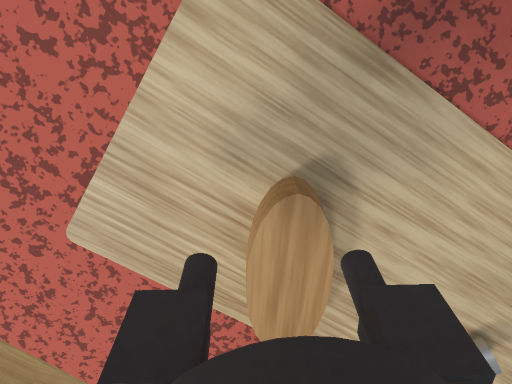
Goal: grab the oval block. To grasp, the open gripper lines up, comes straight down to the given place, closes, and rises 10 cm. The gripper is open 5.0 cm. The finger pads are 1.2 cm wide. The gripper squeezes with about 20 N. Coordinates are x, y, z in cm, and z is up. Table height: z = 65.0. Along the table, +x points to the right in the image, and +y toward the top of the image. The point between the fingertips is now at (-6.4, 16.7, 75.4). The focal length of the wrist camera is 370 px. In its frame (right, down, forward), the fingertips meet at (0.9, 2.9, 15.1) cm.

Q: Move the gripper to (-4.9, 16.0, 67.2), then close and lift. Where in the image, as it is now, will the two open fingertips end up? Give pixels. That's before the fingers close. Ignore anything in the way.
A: (253, 192) and (334, 191)

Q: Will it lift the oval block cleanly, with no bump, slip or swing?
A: No.
